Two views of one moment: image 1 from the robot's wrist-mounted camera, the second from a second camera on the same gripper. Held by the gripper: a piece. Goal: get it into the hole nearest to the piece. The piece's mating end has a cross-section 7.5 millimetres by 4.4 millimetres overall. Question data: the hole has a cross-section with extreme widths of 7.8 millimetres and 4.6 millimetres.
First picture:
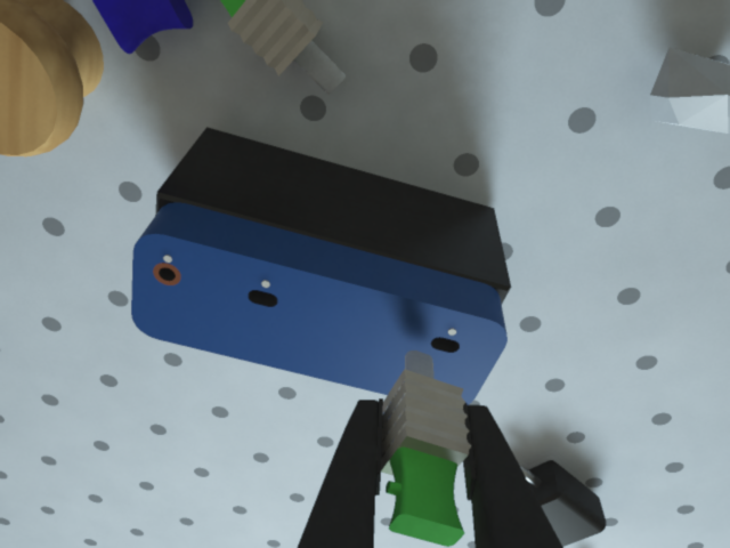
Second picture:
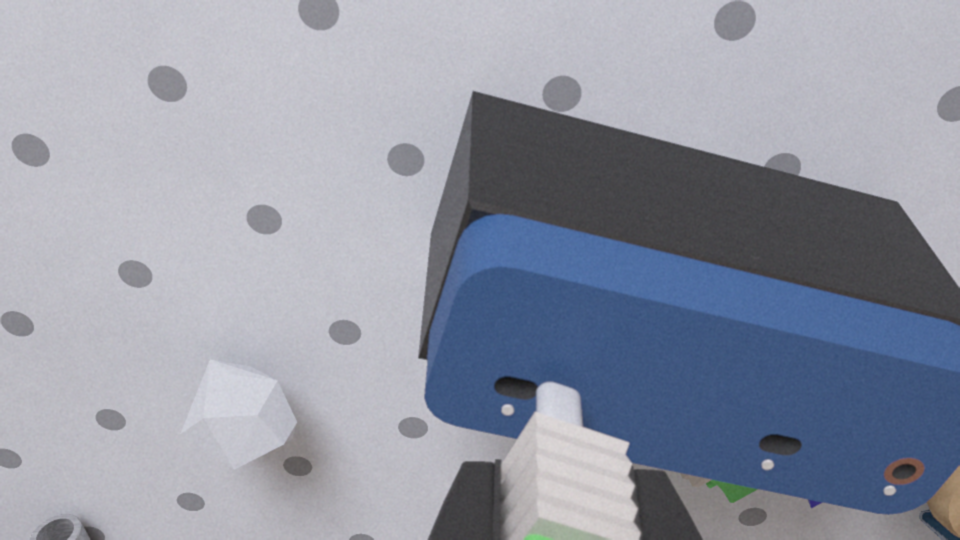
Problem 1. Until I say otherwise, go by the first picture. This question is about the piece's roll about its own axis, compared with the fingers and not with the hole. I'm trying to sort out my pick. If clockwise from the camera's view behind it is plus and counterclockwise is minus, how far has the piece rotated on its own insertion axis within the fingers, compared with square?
21°

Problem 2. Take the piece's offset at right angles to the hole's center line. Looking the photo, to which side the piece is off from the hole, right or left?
Left

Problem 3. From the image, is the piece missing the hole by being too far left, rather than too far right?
Yes

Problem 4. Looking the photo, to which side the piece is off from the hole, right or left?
Left

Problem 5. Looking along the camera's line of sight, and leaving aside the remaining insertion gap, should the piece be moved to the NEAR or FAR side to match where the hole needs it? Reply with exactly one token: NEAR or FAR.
NEAR

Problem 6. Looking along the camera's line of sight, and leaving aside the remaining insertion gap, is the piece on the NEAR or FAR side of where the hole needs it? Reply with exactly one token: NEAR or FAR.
FAR

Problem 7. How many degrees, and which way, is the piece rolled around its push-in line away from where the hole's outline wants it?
7° clockwise.

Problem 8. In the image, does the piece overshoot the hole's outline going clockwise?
Yes.

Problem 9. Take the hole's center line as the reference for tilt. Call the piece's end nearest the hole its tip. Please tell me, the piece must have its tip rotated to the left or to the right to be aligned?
To the right.

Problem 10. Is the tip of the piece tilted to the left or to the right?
The tip is tilted to the left.
